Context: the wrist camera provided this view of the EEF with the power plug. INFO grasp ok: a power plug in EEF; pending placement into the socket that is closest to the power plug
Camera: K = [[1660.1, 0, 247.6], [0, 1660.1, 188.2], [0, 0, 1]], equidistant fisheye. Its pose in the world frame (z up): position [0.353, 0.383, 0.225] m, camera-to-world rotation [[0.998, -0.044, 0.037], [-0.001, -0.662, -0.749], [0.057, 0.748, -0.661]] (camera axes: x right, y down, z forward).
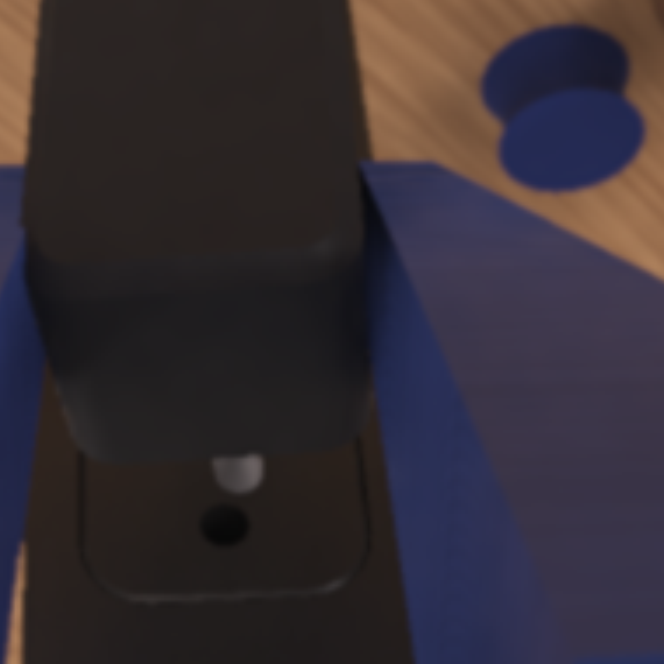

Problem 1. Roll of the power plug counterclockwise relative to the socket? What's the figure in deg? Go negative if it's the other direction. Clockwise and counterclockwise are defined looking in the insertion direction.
-2
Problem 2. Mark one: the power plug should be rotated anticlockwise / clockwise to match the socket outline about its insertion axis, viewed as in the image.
anticlockwise
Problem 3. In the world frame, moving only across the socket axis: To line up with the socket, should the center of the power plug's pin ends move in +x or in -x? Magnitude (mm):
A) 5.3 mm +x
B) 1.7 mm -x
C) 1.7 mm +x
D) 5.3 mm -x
B
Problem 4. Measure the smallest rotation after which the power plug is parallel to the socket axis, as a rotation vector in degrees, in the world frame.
[-1, 0, -6]
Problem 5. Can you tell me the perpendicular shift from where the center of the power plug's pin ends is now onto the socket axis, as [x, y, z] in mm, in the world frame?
[-1.7, 0.0, 0.0]
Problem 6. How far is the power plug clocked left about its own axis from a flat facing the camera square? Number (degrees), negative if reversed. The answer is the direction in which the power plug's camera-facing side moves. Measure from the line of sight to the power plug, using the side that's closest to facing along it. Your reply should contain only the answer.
+7
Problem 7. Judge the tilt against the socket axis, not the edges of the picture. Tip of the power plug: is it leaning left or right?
Right.
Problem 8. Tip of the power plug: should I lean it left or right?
Left.
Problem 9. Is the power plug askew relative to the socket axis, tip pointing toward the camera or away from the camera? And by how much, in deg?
away, 1°
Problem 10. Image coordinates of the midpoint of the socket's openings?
(219, 444)
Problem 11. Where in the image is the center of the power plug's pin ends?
(237, 389)
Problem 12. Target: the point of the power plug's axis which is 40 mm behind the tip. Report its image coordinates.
(191, 107)
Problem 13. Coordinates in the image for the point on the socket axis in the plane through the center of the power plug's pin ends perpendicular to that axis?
(219, 390)
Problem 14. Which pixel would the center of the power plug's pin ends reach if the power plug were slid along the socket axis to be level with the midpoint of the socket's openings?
(237, 443)
